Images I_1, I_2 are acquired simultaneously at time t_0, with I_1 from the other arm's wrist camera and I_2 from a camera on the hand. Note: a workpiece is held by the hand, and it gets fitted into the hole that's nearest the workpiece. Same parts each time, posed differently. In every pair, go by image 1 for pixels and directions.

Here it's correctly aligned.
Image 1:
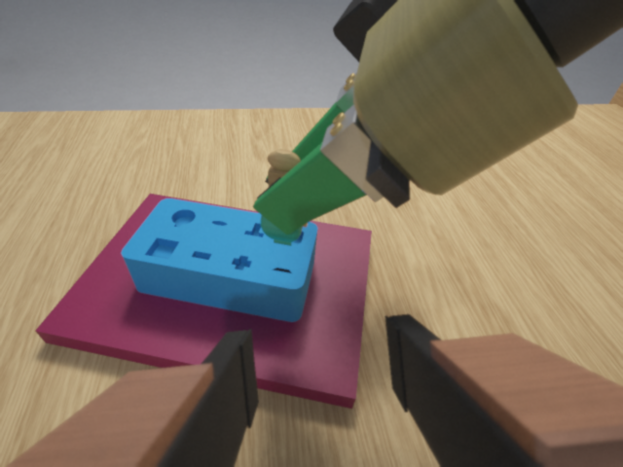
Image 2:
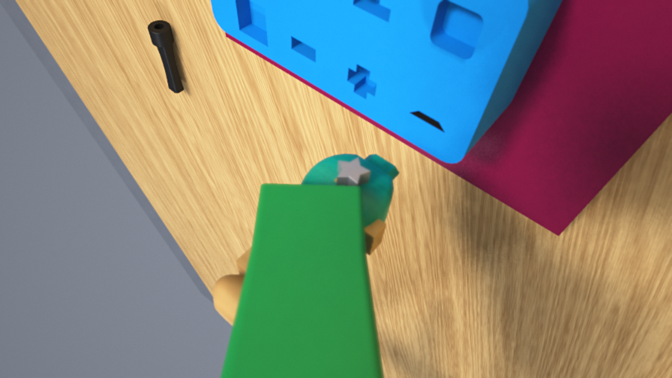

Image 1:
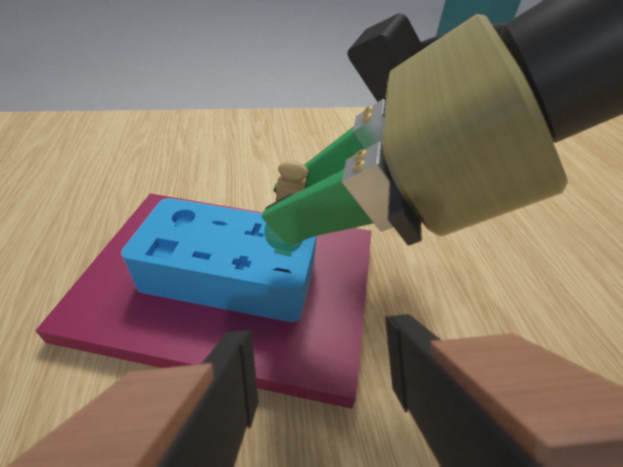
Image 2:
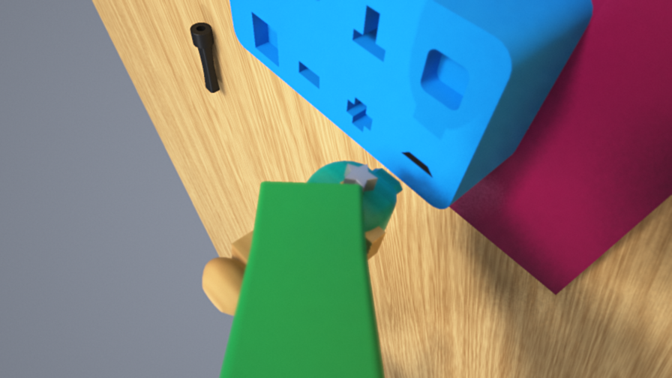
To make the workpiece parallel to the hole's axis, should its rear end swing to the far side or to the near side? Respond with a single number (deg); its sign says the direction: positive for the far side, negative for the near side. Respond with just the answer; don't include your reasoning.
-7
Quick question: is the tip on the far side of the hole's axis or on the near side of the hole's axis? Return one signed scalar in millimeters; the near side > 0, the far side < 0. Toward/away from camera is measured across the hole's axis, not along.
-2.0
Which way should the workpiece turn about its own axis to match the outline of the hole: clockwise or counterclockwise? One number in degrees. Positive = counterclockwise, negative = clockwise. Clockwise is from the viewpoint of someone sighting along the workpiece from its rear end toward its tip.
1
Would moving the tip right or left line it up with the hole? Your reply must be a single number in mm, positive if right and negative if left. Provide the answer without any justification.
-0.1
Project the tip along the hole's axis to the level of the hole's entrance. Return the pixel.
(282, 267)
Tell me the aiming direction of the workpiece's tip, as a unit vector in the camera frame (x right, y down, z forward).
[-0.14, 0.80, 0.59]

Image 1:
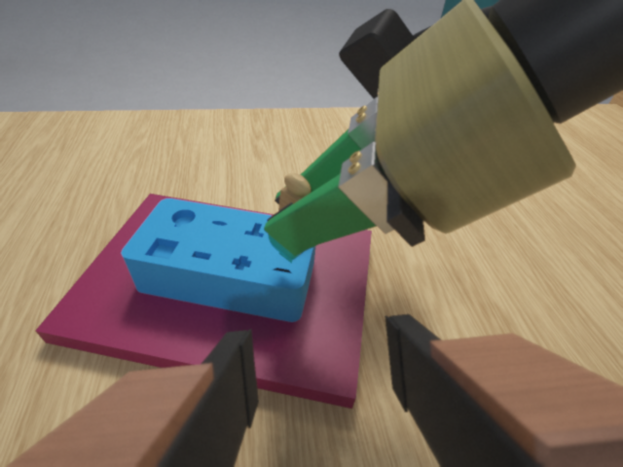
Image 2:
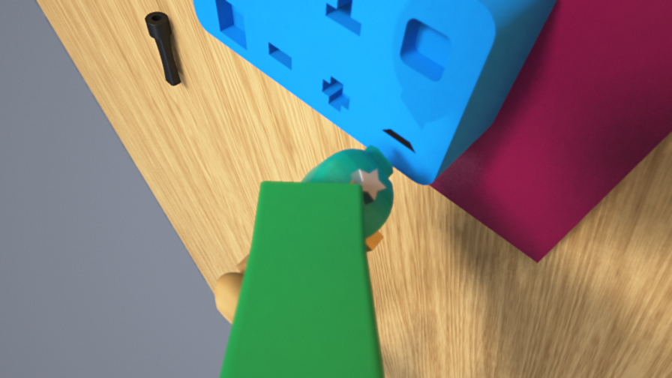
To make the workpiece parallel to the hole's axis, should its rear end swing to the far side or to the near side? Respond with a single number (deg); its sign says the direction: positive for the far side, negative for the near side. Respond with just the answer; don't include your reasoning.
2
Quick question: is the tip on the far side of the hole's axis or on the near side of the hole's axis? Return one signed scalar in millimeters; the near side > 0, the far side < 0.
-0.7
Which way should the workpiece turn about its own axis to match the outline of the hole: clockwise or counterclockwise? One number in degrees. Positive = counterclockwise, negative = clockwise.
30
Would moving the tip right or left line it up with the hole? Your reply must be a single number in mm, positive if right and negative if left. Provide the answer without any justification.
-2.1
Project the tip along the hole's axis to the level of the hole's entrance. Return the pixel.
(285, 269)
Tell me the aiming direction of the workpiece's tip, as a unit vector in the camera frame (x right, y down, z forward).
[-0.14, 0.70, 0.70]

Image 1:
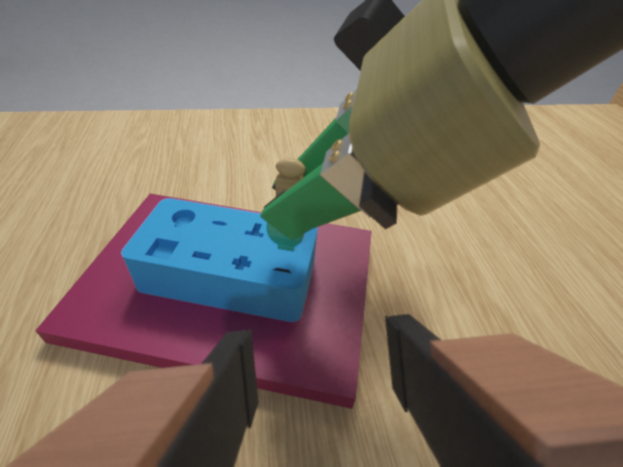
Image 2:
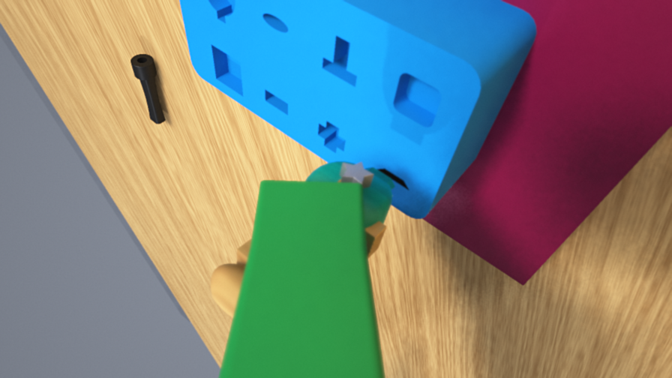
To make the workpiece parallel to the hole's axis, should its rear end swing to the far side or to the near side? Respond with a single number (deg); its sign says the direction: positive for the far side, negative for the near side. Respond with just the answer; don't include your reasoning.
-7
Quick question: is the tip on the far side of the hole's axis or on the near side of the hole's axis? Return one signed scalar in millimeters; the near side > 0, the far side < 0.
-8.7
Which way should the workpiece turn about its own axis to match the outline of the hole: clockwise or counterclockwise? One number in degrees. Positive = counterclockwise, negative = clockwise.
0
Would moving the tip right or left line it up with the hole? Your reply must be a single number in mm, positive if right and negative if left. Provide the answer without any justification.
-1.9
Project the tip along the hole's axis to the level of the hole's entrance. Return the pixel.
(285, 259)
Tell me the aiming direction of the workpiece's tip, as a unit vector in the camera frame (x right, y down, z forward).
[-0.08, 0.80, 0.60]

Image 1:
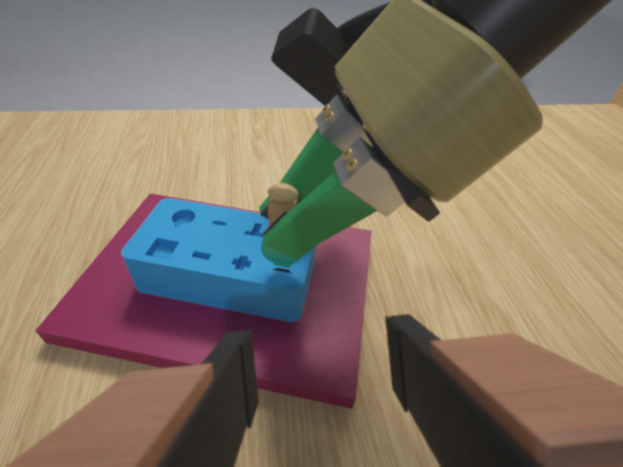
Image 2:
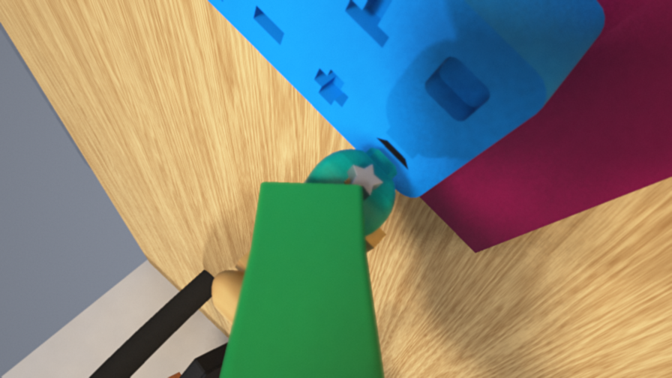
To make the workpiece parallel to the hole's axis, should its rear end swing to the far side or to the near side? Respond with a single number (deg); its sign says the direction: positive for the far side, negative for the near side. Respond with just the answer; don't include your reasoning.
0
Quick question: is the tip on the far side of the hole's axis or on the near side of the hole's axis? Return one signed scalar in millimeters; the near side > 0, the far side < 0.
0.0
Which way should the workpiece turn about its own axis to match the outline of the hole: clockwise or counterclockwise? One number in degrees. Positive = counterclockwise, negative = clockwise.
0
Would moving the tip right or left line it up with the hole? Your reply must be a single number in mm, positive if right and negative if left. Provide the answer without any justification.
0.2
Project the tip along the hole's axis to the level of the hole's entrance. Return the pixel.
(282, 270)
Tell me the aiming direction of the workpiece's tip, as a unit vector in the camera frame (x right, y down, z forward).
[-0.06, 0.72, 0.69]
